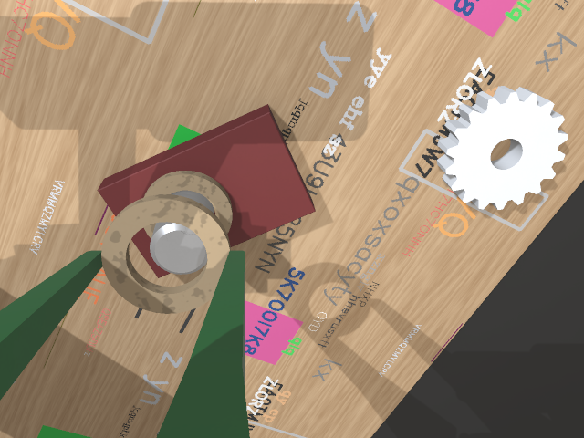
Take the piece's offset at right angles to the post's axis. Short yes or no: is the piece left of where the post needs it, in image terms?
Yes

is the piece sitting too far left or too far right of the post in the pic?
too far left

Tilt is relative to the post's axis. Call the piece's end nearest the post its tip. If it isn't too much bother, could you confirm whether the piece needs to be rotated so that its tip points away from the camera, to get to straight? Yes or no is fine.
No

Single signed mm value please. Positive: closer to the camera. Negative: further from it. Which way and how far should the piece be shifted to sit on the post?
-15
